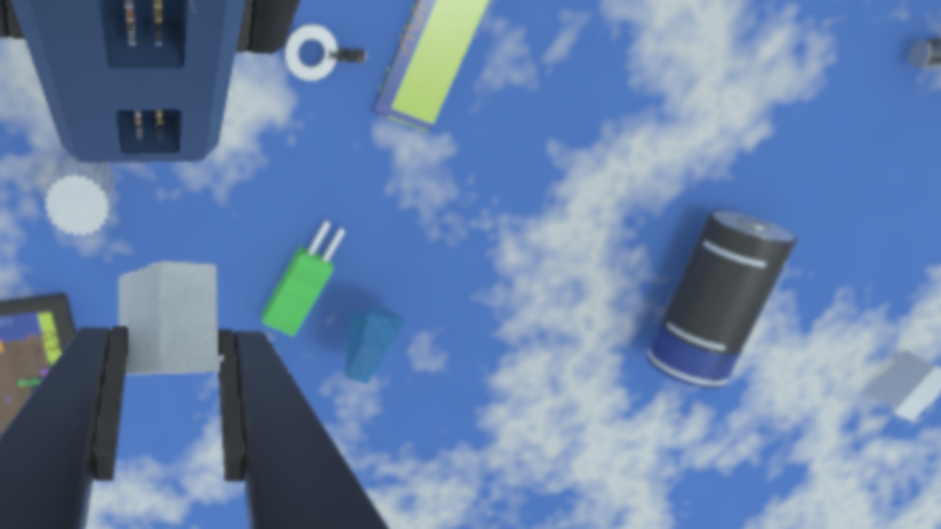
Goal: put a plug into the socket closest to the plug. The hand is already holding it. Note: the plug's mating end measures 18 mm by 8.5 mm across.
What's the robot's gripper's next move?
Tilt the plug's rear end 2° to the right and 3° toward the viewer, pivoting on its leading end. Twist it 21° anticlockwise, as seen from its rear end. Shift the plug 1.2 mm to the left and 1.3 mm toward the viewer. Then slide it straight in.
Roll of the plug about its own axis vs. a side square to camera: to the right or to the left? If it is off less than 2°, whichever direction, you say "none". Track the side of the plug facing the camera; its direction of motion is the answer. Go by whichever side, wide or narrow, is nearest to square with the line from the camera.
right
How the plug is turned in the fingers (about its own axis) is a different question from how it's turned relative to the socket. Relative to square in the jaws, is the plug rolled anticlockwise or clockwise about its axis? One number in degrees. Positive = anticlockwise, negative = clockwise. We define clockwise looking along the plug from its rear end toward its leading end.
-22
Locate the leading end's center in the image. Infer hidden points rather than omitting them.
[165, 270]
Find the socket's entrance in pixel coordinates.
[149, 133]
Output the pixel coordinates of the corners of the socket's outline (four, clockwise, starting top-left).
[114, 109], [182, 109], [179, 153], [121, 154]
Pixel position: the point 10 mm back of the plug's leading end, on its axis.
[166, 340]
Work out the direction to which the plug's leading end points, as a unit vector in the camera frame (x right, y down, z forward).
[-0.01, -1.00, -0.02]
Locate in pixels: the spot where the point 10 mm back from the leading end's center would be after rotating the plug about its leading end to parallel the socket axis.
[169, 339]
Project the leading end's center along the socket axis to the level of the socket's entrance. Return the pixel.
[157, 136]
